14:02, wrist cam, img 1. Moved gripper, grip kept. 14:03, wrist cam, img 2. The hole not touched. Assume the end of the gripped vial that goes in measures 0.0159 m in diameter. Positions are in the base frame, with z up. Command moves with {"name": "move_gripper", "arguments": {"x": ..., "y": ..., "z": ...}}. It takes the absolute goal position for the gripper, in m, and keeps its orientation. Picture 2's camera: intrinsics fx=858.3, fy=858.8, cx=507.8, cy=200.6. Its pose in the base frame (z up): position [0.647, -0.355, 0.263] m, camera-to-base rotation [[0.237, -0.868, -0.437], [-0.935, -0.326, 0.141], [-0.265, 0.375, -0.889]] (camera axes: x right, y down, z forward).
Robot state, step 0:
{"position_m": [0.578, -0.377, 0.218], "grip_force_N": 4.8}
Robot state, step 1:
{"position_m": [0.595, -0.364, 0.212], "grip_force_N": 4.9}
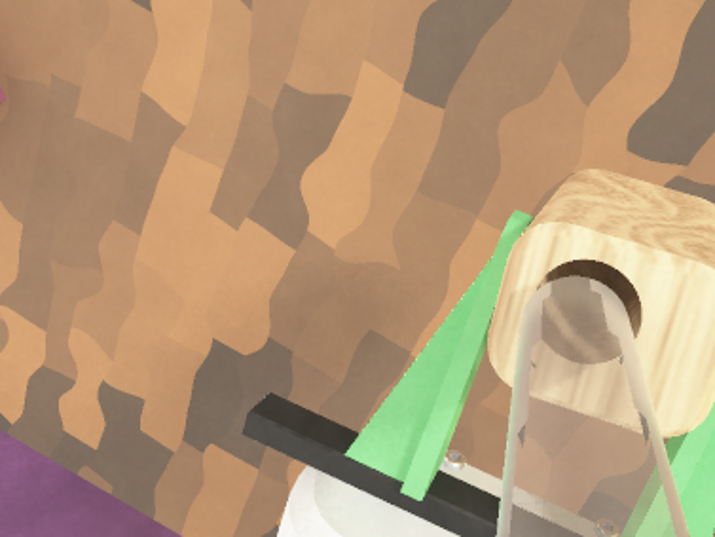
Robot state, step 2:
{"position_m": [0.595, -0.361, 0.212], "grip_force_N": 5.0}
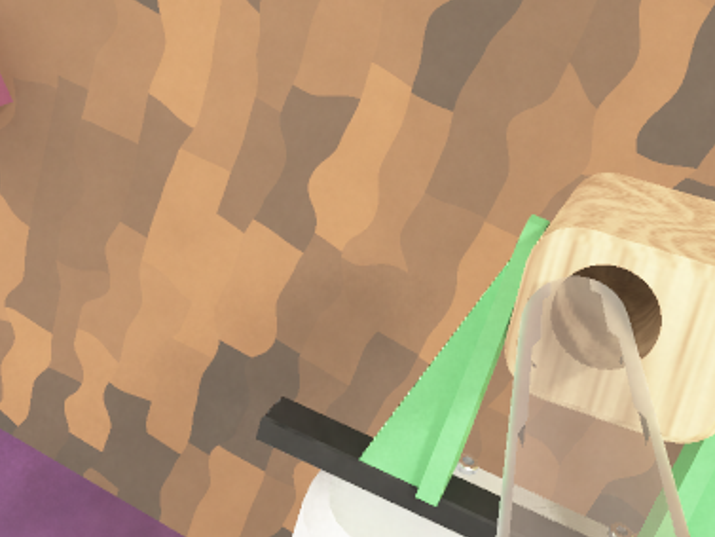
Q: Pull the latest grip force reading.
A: 5.0 N
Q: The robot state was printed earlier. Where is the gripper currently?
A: [0.595, -0.361, 0.212]
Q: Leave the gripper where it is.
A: {"name": "move_gripper", "arguments": {"x": 0.595, "y": -0.361, "z": 0.212}}
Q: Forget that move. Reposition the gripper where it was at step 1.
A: {"name": "move_gripper", "arguments": {"x": 0.595, "y": -0.364, "z": 0.212}}
